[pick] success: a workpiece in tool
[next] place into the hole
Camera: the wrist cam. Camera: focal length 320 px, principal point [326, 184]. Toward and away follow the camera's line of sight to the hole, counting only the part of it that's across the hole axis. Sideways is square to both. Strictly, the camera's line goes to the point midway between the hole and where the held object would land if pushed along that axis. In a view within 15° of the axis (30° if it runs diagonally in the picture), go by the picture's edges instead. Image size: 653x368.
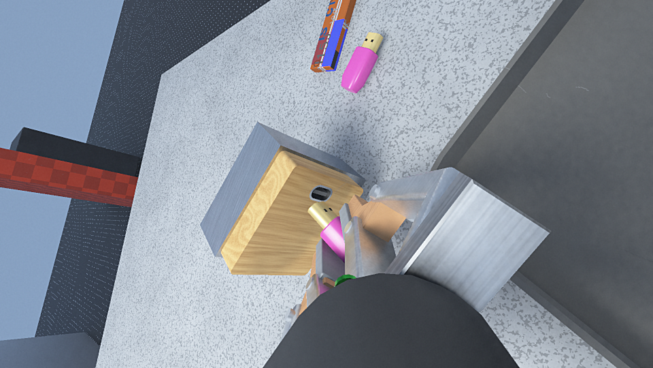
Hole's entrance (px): [321, 193]
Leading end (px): [315, 206]
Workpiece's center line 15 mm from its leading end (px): [339, 231]
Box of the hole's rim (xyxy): [311, 186, 330, 200]
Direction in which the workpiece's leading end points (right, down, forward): [-0.66, -0.69, 0.29]
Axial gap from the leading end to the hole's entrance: 9.1 mm
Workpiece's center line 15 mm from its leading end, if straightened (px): [335, 227]
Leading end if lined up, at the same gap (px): [331, 205]
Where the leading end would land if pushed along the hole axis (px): [305, 194]
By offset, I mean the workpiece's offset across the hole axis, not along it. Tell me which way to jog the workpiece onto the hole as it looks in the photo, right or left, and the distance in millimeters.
Right, 5.6 millimeters
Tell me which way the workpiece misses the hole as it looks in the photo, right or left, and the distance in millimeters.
Left, 5.6 millimeters
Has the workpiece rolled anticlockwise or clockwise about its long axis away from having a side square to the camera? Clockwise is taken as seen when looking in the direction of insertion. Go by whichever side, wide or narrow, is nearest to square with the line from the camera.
Anticlockwise
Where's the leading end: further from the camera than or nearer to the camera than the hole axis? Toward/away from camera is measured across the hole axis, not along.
Nearer
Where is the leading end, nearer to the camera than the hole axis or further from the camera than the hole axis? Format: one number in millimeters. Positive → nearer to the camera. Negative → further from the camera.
7.4
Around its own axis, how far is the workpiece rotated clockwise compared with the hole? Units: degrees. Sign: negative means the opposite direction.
0
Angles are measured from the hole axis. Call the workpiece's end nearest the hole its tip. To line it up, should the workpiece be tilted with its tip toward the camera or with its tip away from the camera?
Tilt it 23° with its tip away from the camera.
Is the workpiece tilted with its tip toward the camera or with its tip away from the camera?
It's tilted 23° with its tip toward the camera.
